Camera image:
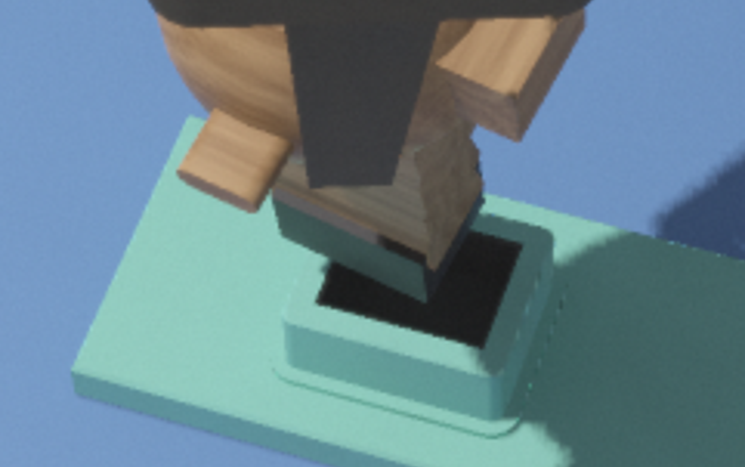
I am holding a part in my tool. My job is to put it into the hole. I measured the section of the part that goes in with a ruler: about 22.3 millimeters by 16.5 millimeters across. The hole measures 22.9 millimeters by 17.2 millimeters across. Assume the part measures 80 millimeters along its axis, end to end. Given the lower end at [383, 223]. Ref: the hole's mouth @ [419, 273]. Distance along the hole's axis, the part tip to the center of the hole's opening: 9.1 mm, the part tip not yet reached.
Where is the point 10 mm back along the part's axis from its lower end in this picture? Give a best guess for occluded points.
[377, 190]
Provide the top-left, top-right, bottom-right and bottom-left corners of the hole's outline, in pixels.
[360, 204], [518, 245], [480, 345], [319, 301]
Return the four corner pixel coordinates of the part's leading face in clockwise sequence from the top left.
[342, 145], [480, 206], [426, 302], [287, 239]
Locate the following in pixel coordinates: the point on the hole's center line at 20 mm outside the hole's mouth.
[418, 186]
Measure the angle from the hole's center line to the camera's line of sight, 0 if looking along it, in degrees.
35°
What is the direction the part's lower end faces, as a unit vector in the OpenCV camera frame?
[0.08, 0.37, 0.93]
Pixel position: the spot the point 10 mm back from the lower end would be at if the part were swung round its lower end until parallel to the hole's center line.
[382, 178]
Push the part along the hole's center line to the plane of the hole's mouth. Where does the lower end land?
[384, 262]
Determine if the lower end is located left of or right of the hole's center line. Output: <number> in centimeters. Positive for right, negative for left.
-0.5
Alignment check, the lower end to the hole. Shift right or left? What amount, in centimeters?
right, 0.5 cm
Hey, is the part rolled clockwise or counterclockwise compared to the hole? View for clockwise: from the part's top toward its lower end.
clockwise
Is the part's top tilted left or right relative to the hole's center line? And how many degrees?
left, 4°
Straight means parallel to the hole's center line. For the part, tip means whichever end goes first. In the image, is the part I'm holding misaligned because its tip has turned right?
Yes
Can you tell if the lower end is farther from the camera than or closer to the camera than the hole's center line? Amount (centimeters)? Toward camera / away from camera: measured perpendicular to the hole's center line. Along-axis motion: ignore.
farther, 0.2 cm
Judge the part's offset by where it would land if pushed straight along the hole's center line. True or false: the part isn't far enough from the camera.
False
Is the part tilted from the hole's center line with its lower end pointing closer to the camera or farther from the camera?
farther
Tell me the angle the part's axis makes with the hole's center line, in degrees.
11°
